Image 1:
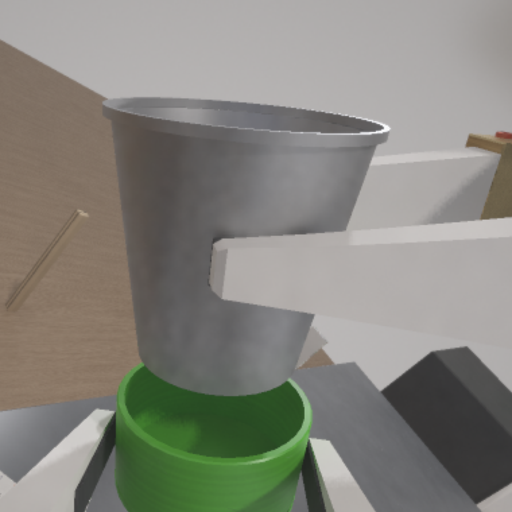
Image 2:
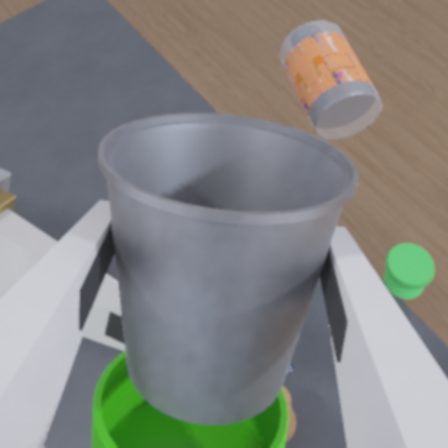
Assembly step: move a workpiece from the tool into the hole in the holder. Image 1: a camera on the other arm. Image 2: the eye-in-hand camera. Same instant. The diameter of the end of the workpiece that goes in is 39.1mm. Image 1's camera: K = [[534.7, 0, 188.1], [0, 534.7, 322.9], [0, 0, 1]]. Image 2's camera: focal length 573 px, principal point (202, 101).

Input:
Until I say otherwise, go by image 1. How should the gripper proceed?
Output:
Move the workpiece 0.25 cm toward the camera. Then push it straight in.
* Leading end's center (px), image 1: (216, 350)
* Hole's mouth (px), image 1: (214, 396)
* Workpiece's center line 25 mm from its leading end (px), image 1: (227, 255)
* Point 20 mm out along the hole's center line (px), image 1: (223, 327)
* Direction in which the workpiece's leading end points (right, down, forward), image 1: [-0.08, 0.89, 0.45]
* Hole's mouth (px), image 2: (191, 398)
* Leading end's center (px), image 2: (205, 360)
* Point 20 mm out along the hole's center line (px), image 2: (197, 332)
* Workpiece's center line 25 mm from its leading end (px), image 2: (215, 272)
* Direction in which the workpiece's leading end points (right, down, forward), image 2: [-0.09, 0.96, 0.28]
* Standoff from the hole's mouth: 1.20 cm
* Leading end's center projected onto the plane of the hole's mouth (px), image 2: (201, 398)
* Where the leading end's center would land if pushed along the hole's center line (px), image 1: (212, 391)
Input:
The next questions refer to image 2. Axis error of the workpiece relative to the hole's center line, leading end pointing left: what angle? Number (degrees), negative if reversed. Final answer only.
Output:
0
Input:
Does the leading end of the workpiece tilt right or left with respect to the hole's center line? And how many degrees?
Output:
0 degrees
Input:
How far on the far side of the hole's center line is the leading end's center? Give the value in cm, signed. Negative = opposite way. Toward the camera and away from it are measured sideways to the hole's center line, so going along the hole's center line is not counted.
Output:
0.02
